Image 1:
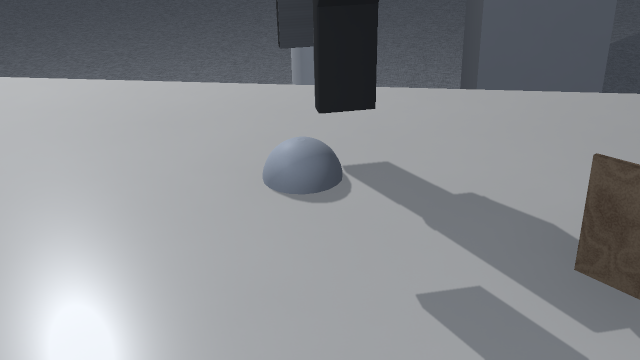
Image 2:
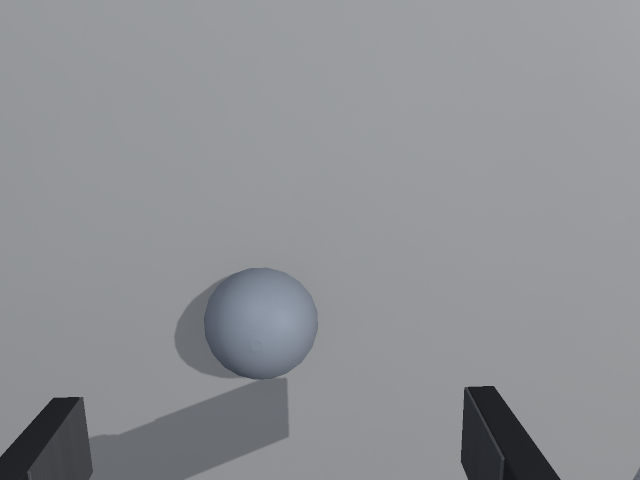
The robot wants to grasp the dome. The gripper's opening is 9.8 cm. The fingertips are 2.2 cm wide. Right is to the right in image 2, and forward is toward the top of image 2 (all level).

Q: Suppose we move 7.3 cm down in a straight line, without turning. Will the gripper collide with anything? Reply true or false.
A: true
